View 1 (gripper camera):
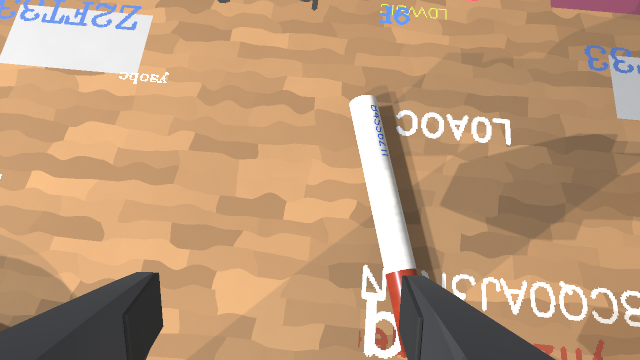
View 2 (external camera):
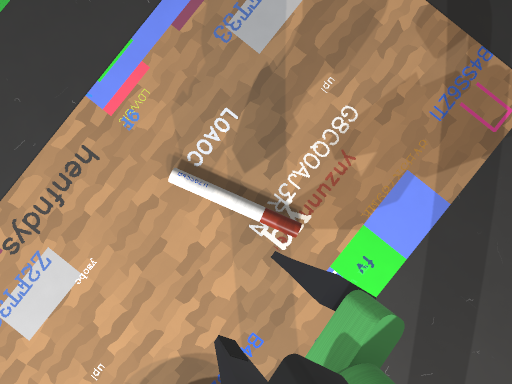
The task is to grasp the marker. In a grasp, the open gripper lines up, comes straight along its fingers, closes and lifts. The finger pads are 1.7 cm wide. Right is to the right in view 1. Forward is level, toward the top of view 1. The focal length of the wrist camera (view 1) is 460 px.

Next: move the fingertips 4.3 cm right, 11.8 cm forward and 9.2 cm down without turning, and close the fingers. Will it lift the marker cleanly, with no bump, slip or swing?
Yes.

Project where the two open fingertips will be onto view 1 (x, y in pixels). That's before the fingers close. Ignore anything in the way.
(313, 103) and (434, 105)

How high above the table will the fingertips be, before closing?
1.5 cm

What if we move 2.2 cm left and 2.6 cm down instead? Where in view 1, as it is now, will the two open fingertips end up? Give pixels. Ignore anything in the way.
(120, 307) and (322, 310)

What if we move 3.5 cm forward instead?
(174, 185) and (393, 188)

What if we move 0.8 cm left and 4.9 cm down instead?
(180, 312) and (357, 314)

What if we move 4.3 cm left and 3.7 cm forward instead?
(38, 178) and (256, 181)

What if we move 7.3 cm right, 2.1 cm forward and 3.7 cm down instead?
(389, 253) and (569, 256)

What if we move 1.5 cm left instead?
(107, 299) and (346, 302)
